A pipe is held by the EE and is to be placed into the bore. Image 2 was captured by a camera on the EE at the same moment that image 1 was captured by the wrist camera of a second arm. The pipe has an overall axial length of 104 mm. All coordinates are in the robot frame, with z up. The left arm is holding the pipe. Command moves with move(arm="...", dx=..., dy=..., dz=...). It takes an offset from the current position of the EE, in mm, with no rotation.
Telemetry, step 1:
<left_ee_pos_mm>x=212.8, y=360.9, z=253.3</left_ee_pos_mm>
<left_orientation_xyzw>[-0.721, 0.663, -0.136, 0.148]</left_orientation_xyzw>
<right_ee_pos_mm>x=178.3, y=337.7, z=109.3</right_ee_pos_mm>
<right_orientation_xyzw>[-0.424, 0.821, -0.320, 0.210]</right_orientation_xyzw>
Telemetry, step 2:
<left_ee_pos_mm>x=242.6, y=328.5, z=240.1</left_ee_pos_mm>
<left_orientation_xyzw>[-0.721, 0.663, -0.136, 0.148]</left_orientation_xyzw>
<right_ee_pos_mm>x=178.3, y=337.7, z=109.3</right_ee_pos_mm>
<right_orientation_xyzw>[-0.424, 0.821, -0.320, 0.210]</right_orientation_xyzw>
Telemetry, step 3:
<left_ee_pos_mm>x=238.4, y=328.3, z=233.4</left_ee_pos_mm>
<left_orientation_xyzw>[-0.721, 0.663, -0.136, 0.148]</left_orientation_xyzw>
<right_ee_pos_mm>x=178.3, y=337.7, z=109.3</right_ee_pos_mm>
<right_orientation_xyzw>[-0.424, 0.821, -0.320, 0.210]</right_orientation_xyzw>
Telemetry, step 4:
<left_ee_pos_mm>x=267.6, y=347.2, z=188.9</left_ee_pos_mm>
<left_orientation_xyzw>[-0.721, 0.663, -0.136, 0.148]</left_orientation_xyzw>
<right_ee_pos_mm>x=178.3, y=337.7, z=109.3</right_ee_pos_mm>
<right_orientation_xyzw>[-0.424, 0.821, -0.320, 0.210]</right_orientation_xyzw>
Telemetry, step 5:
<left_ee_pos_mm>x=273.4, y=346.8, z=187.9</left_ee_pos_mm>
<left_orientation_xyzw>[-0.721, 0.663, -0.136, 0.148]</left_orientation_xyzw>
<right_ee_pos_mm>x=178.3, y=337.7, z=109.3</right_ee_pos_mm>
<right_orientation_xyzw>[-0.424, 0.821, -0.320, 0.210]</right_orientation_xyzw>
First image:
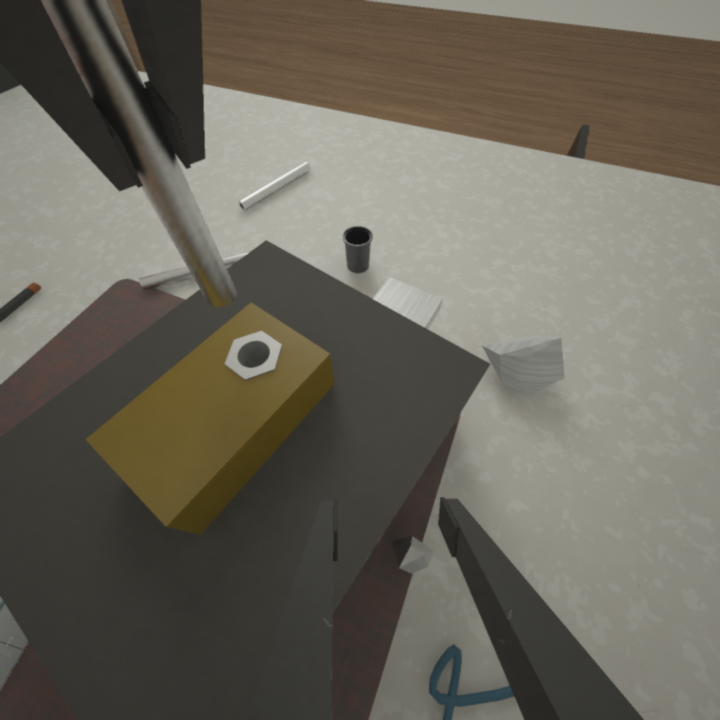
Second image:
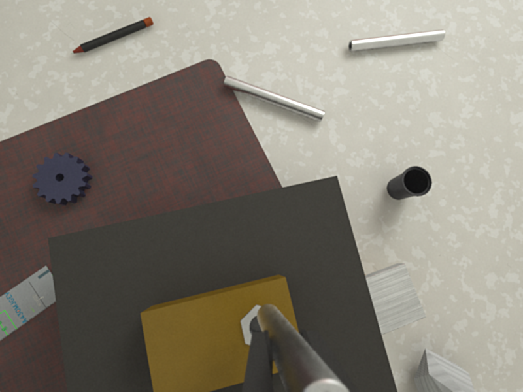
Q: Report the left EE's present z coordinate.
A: 187.9
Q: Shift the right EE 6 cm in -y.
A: move(arm="right", dx=0.0, dy=-60.0, dz=0.0)
